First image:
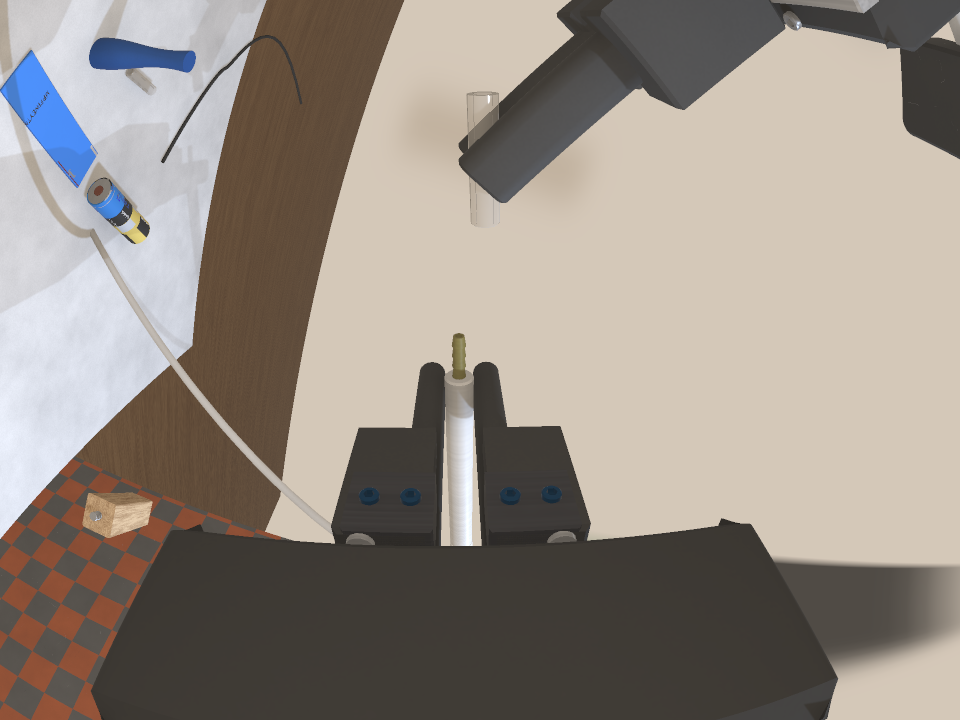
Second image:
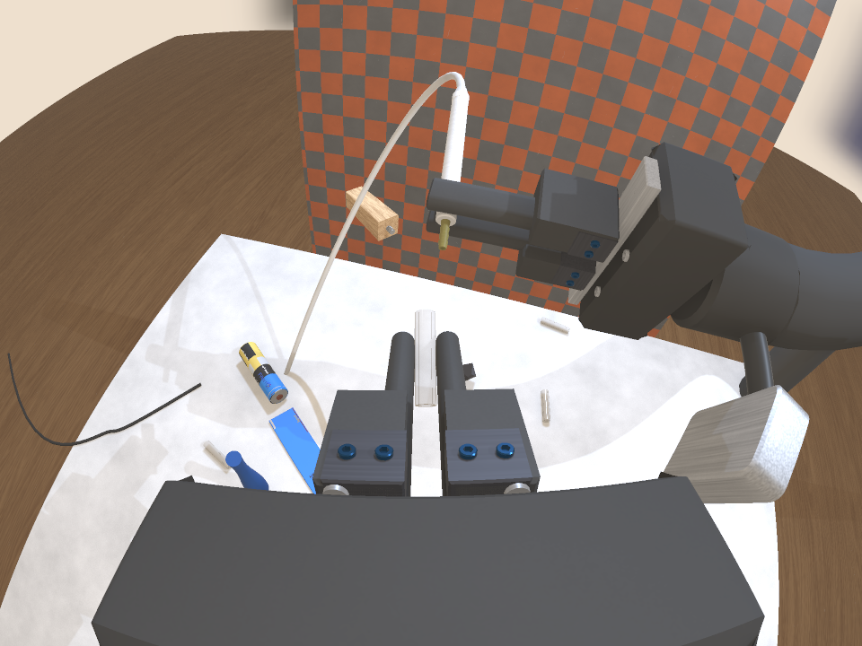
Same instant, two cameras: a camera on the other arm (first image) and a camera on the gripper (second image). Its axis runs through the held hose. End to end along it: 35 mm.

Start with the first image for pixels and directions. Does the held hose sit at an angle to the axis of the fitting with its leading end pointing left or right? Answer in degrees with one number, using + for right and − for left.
2

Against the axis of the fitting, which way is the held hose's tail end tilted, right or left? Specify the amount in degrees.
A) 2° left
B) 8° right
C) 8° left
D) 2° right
A

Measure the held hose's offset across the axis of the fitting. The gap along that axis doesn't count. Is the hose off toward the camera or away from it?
away

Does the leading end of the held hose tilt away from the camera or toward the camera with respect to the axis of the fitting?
Away

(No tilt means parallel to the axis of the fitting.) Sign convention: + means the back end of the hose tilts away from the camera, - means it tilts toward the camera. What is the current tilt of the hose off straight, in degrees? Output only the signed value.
-7

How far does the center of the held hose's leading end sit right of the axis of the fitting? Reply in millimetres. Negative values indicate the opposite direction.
7.0
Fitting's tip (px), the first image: x=458, y=335
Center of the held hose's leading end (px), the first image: x=485, y=222
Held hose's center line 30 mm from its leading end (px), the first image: x=483, y=112
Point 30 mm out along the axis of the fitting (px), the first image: x=458, y=237
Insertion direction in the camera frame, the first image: [-0.02, 0.84, 0.53]
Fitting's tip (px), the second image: x=442, y=248
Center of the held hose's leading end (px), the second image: x=425, y=312
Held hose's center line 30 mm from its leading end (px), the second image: x=425, y=391
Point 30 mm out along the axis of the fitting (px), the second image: x=434, y=313
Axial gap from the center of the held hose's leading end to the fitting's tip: 33.0 mm
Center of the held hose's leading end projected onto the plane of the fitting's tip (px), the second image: x=434, y=238
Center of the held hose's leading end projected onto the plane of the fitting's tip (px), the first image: x=482, y=330
